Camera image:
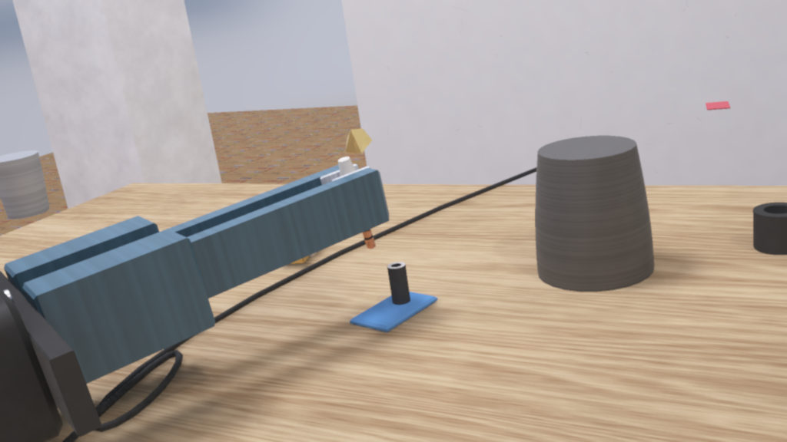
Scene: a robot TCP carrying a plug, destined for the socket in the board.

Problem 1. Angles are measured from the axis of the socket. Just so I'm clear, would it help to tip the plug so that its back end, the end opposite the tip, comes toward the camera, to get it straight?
No
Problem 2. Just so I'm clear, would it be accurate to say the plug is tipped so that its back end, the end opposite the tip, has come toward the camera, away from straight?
Yes
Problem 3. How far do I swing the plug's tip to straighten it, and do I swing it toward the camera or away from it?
5°, toward the camera
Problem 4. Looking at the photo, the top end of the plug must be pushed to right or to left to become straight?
right
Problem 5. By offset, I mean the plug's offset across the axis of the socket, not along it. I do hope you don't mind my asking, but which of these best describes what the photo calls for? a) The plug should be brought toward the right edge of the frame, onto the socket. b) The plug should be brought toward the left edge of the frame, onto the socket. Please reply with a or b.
a
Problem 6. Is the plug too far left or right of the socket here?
left
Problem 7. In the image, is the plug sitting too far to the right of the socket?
No
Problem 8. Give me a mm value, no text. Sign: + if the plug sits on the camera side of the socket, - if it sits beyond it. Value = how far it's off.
-3
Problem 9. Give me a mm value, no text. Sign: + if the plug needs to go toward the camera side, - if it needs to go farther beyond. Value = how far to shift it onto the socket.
3
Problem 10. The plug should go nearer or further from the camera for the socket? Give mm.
Nearer, 3 mm.
